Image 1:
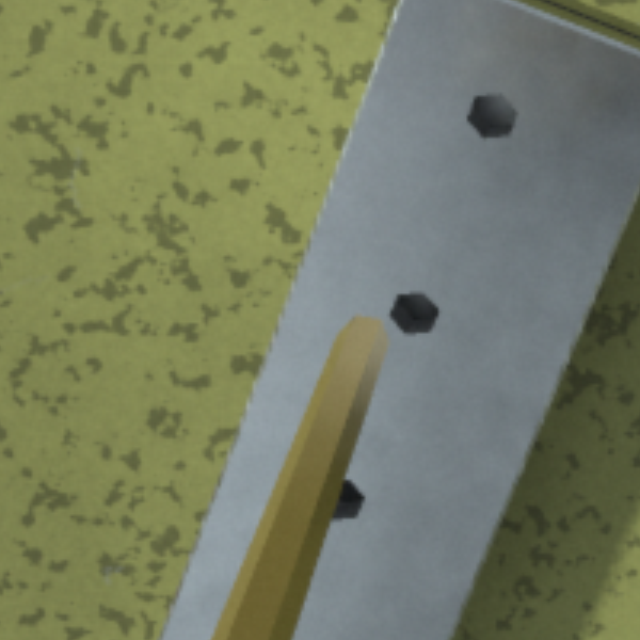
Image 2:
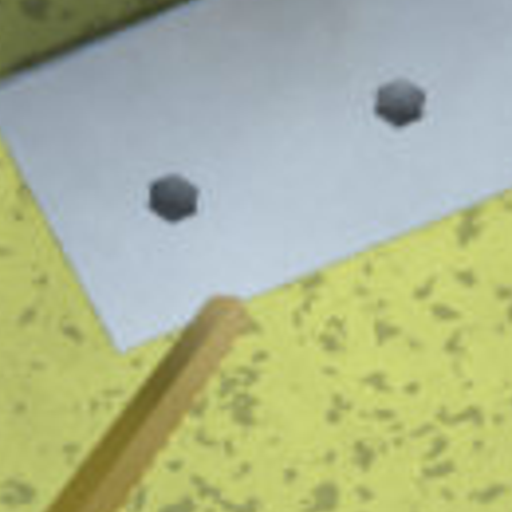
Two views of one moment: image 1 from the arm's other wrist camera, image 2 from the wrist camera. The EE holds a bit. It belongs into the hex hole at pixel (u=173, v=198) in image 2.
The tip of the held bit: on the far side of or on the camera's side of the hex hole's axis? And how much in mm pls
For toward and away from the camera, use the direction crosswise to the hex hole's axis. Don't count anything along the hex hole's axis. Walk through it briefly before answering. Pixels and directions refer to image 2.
Image 2: tip at (226, 316), hex hole at (173, 198)
Image 1: tip at (364, 336), hex hole at (492, 116)
Let g be the gap along the axis, d the offset away from image 2's camera, and s the offset to the right in image 2
s ≈ 6.3 mm
In image 2 it looks 6.3 mm out along the axis: 0.35 g + 0.94 d - 0.05 s = 6.3
In image 1 it looks 18.5 mm out along the axis: 0.35 g - 0.5 d + 0.79 s = 18.5
Solving: g = 31.8 mm, d = -4.8 mm
Answer: 4.8 mm to the camera's side

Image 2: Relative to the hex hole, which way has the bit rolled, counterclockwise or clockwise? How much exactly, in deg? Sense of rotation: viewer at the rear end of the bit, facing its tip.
22 degrees clockwise

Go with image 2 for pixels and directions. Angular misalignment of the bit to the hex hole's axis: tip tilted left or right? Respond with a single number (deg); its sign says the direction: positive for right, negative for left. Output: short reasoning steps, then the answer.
Tip at (226, 316)
20 mm back along its center line: (138, 437)
If it were straight, that would be at (192, 447)
The difference has a component of 54.7 px left
At about 17.37 px/mm, that's 54.7 / 17.37 = 3.1 mm
Its rear end leans asin(3.1 / 20) = 9° that way, so its tip points right
Answer: 9

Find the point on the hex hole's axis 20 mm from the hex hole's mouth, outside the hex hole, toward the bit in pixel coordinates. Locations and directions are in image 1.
(443, 192)

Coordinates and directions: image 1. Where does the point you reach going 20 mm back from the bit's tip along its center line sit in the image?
(325, 440)

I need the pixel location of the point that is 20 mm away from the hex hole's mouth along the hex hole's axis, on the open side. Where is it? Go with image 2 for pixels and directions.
(139, 288)

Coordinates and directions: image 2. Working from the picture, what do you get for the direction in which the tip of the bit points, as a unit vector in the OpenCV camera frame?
[0.06, -0.26, 0.96]

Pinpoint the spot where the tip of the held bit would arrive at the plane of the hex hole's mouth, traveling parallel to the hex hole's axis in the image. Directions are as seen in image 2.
(264, 168)

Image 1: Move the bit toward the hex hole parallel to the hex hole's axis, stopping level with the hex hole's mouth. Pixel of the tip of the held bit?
(454, 190)

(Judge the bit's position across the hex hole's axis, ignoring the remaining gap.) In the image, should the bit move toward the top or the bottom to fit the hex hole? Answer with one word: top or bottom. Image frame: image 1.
top
